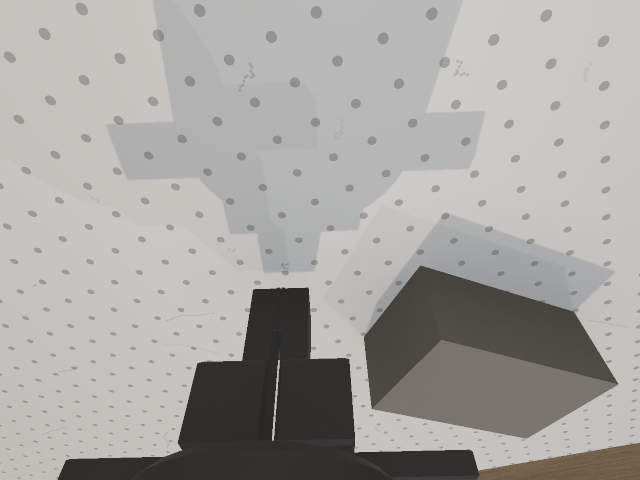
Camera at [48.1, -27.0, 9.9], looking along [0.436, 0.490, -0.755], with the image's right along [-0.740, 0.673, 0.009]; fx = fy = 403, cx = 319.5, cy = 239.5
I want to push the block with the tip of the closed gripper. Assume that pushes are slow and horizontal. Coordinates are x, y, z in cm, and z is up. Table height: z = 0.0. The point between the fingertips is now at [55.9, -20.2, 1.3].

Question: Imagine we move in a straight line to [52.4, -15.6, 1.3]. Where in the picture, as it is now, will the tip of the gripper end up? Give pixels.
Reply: [446, 321]

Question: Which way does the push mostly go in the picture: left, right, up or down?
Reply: right

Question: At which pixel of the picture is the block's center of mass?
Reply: [477, 358]

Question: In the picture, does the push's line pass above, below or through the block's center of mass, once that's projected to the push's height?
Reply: Above it

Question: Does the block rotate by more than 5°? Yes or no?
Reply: Yes

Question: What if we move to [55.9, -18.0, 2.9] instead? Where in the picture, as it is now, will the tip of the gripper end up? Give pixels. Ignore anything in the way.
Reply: [326, 373]

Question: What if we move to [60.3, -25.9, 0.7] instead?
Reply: [56, 266]

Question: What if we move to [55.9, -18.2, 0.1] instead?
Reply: [322, 304]

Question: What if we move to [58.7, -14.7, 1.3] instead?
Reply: [328, 394]
